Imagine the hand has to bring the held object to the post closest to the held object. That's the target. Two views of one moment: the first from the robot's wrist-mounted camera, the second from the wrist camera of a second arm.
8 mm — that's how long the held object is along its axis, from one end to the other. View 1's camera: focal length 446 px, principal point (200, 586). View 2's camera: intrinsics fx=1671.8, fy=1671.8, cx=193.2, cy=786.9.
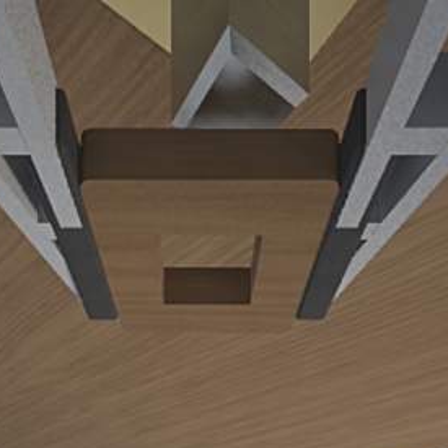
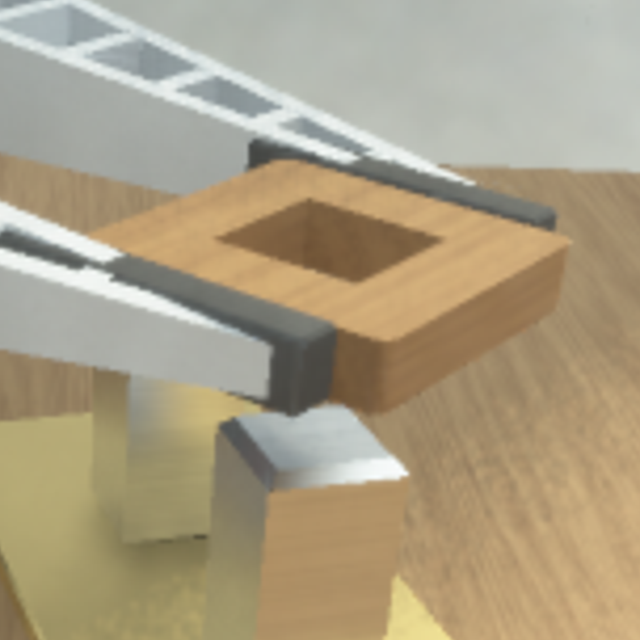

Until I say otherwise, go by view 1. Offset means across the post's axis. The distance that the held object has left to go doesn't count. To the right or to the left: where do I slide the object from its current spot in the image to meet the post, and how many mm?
To the right, 6 mm
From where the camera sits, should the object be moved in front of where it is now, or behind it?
in front
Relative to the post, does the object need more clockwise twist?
Yes.
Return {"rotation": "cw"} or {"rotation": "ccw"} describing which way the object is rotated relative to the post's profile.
{"rotation": "ccw"}
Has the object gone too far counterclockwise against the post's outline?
Yes
